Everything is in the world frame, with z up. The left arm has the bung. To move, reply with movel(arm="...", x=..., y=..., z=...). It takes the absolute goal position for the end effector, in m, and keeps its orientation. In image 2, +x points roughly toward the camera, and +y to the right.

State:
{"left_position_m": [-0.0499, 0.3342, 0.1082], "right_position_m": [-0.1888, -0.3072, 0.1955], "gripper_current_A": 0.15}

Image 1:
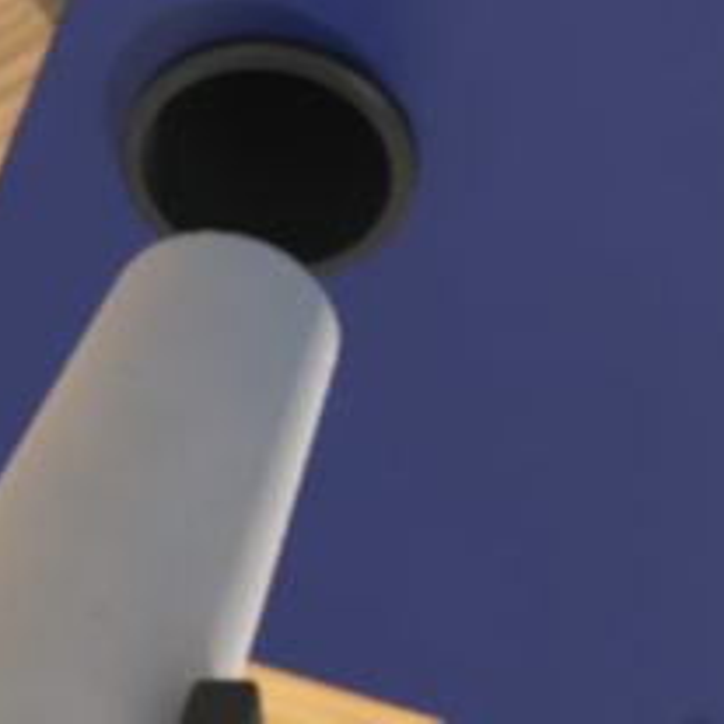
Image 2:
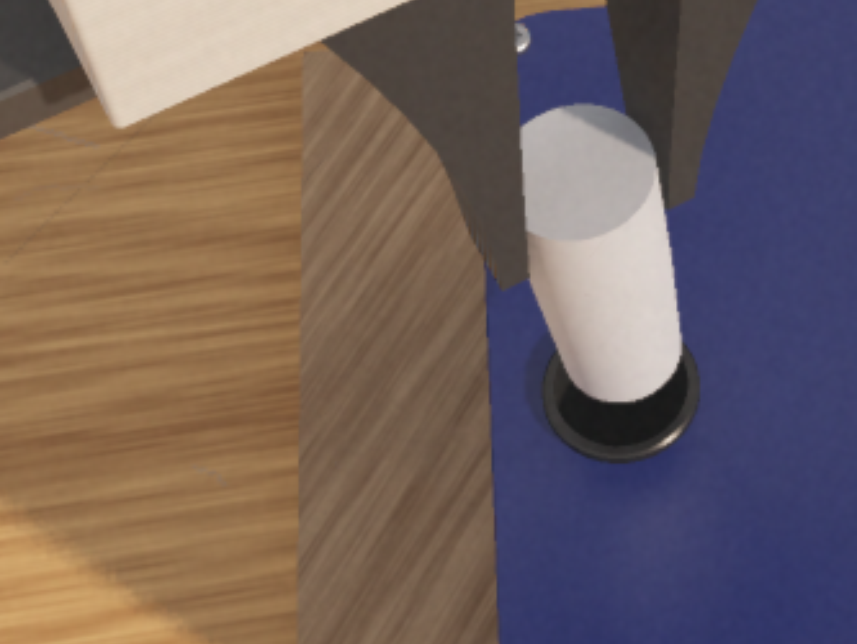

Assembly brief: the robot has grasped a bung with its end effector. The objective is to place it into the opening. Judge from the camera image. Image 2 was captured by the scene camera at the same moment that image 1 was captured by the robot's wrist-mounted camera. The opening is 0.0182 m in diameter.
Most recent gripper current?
0.15 A
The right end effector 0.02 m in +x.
movel(arm="right", x=-0.1688, y=-0.3072, z=0.1955)
